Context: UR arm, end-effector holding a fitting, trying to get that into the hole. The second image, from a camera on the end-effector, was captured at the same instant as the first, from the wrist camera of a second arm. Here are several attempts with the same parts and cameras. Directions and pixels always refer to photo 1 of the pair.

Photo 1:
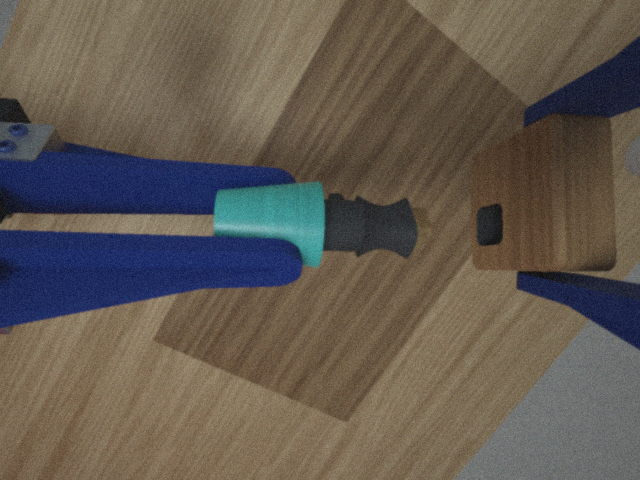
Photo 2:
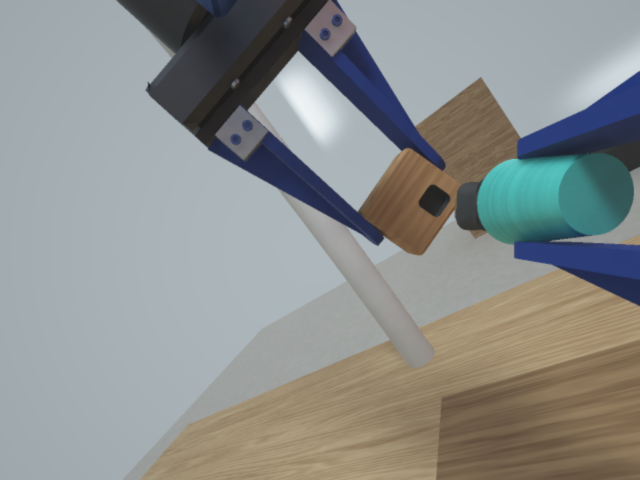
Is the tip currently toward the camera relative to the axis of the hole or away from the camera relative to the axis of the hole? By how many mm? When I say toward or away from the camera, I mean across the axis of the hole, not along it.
away, 8.0 mm

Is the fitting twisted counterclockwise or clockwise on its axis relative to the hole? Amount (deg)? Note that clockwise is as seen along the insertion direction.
counterclockwise, 35°

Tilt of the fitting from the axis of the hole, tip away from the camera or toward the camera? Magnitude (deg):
0°

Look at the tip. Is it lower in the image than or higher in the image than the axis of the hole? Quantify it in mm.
lower, 1.5 mm

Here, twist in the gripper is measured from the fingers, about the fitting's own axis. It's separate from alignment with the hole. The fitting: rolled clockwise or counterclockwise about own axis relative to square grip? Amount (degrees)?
0°

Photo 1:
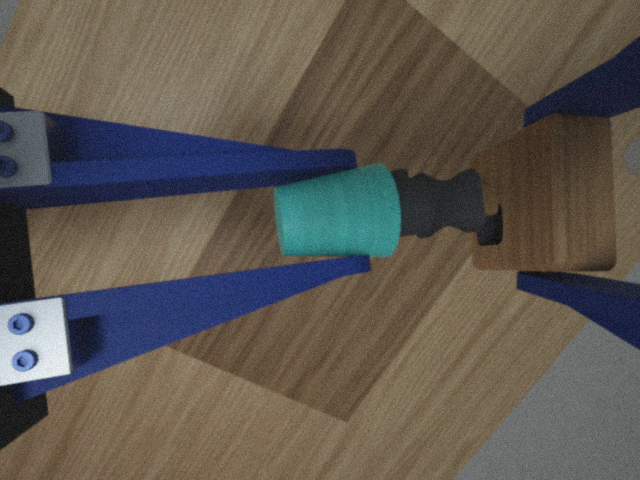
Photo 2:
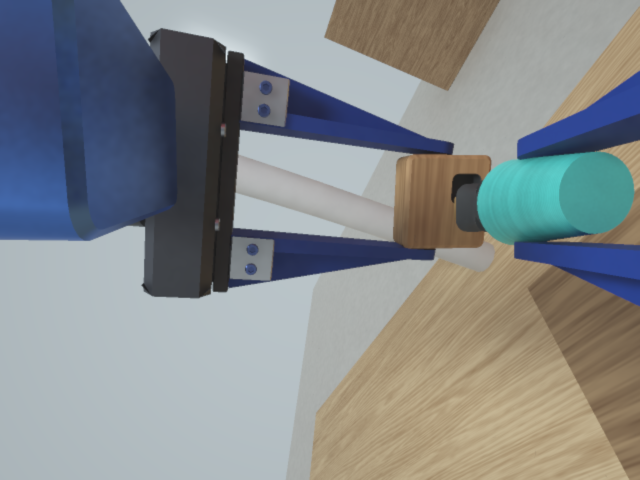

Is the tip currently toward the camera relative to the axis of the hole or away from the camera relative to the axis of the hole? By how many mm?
away, 1.6 mm

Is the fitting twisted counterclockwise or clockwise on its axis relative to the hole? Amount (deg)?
0°

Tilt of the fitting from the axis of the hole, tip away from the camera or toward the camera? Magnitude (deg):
away, 4°

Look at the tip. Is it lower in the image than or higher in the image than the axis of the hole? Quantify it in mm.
higher, 8.3 mm

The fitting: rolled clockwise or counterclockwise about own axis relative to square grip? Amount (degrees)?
0°

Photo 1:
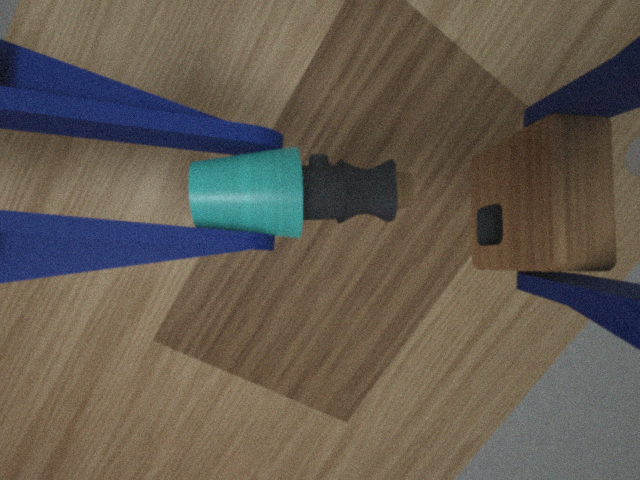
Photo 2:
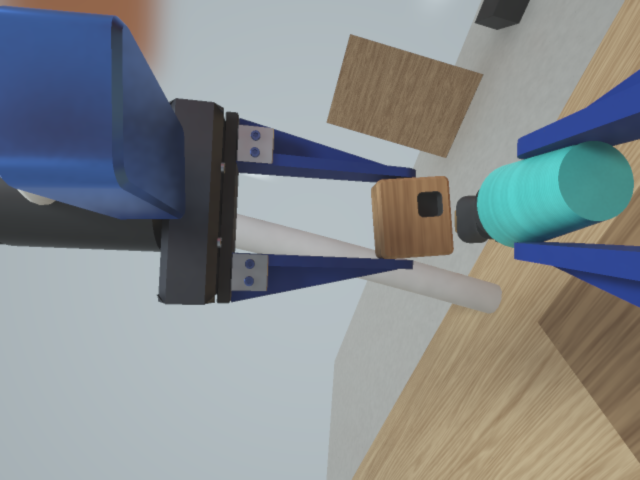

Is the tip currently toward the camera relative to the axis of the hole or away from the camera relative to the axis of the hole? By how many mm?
away, 7.7 mm

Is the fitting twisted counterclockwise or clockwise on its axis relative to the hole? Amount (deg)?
clockwise, 4°

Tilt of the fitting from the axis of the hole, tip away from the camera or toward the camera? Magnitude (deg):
away, 1°

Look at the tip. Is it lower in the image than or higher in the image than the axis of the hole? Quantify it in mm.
higher, 10.3 mm

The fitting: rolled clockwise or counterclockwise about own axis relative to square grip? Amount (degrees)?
0°
